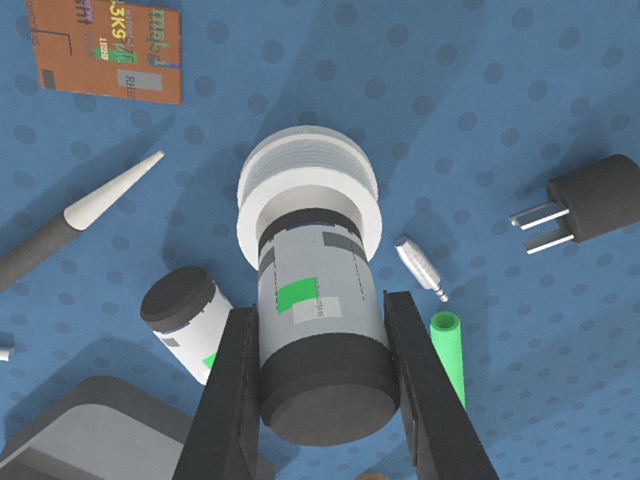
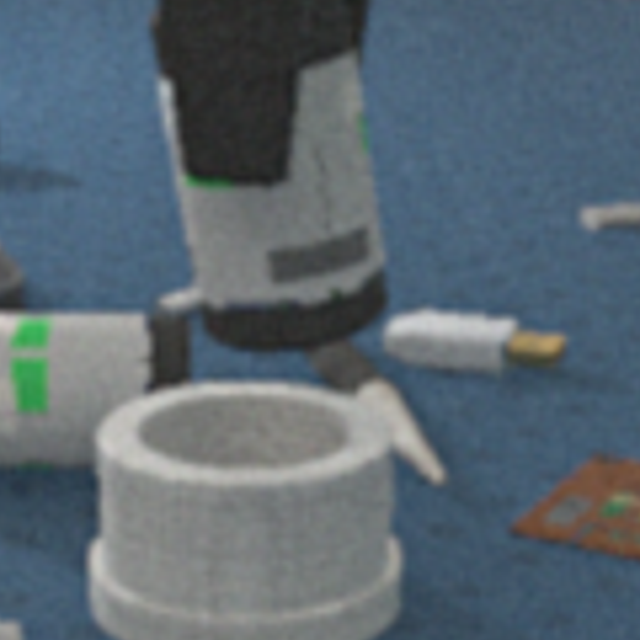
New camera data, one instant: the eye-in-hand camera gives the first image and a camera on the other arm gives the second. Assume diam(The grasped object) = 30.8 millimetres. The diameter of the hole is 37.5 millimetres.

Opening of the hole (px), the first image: [310, 233]
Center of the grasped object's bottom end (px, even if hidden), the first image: [309, 243]
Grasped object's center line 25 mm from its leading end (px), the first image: [318, 309]
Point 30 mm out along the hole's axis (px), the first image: [313, 290]
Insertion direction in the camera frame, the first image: [-0.06, -0.55, 0.83]
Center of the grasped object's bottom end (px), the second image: [298, 326]
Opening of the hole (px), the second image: [246, 429]
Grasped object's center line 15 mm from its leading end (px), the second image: [284, 238]
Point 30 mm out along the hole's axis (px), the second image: [246, 257]
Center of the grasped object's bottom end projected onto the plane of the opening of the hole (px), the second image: [297, 435]
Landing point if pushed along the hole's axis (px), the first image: [307, 210]
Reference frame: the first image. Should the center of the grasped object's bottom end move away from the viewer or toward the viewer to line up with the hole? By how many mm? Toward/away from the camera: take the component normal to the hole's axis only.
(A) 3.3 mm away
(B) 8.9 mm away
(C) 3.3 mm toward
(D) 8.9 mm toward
B
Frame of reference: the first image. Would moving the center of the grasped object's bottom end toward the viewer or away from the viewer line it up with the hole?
Away
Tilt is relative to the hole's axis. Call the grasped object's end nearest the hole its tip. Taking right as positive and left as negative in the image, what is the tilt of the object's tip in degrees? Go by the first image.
-3°
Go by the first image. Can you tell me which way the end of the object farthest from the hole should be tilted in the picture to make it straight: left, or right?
Left
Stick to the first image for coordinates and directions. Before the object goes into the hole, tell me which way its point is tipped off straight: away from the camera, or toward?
Toward
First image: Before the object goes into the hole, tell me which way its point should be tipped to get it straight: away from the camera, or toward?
Away
